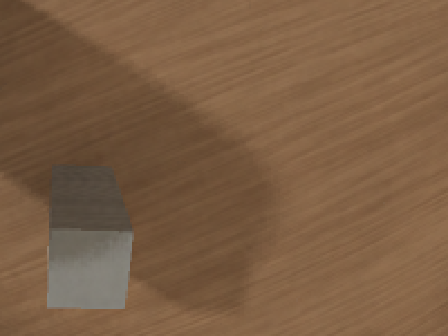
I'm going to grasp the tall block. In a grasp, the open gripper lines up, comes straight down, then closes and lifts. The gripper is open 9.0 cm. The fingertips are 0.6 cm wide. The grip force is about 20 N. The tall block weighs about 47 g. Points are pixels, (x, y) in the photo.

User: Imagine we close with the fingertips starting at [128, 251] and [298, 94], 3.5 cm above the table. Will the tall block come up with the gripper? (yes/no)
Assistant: no
